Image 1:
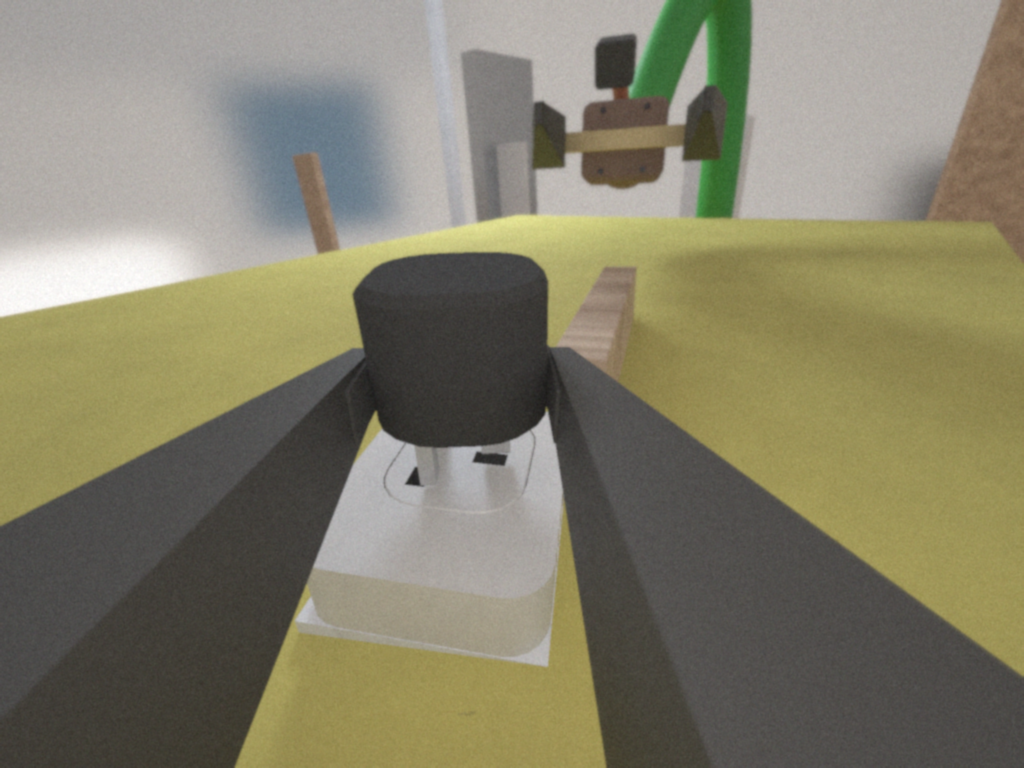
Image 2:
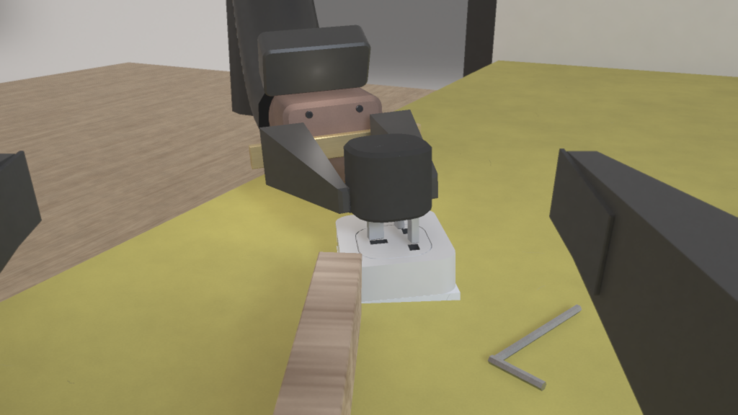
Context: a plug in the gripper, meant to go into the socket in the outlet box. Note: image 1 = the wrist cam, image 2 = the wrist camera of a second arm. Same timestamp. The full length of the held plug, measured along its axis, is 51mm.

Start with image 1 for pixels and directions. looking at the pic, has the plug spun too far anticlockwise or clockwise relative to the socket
anticlockwise

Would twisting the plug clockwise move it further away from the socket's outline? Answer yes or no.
No

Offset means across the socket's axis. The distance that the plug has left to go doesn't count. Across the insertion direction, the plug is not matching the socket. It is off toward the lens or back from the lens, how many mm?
Toward the lens, 1.0 mm.

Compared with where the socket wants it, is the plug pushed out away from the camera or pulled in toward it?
Pulled in

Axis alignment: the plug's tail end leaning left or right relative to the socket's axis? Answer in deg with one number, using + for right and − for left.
-1.9

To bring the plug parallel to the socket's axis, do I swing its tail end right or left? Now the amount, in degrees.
1.9° right

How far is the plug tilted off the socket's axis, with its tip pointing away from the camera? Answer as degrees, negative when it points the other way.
+0.7

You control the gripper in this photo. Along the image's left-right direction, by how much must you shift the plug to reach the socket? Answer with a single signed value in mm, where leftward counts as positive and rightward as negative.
+1.5 mm
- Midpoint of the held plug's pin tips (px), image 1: [469, 451]
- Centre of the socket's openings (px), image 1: [464, 455]
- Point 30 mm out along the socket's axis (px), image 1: [459, 360]
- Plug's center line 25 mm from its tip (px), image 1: [462, 372]
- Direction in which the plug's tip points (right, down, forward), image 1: [0.03, 0.88, 0.48]
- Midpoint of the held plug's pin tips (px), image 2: [389, 236]
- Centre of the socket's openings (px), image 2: [392, 240]
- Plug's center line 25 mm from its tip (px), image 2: [388, 191]
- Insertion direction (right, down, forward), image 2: [0.06, 0.93, 0.35]
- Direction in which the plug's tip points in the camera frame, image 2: [0.03, 0.94, 0.33]
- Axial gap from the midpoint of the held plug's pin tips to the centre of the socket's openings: 2.3 mm
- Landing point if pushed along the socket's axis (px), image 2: [389, 240]
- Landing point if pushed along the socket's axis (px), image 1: [470, 457]

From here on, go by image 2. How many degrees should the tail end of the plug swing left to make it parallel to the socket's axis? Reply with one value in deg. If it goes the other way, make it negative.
+1.5

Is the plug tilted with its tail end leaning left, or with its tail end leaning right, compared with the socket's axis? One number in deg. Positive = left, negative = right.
-1.5
